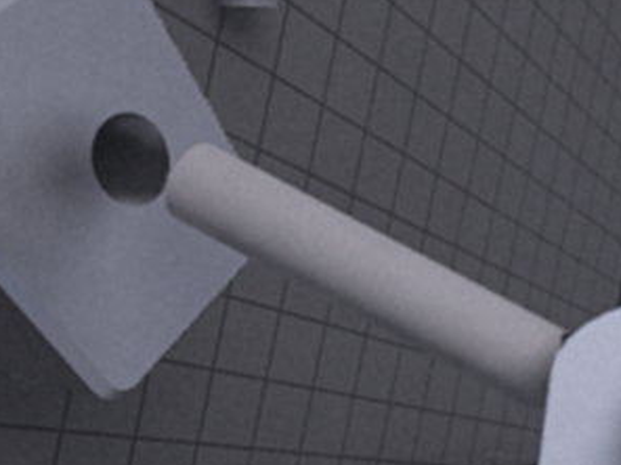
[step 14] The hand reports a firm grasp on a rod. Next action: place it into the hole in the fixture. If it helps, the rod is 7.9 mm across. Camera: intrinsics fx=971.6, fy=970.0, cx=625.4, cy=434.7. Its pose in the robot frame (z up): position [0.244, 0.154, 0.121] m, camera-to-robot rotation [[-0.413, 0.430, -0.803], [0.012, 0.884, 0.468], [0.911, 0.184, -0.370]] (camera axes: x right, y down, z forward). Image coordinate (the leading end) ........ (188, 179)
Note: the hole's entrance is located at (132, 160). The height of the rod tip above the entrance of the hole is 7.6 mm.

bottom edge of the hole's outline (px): (132, 207)
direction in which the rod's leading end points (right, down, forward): [-0.88, -0.47, 0.08]
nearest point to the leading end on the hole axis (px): (190, 166)
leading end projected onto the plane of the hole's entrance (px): (130, 172)
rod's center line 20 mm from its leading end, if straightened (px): (359, 198)
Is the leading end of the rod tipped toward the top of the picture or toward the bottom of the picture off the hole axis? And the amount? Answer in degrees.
20° up
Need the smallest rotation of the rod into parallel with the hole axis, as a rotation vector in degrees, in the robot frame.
[23, 6, 0]
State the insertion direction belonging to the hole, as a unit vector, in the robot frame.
[0.00, 0.00, -1.00]
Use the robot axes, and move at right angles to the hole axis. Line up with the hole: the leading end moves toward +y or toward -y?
-y
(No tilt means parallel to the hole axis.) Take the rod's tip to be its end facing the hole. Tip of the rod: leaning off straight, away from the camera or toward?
Toward
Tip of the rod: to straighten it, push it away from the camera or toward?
Away
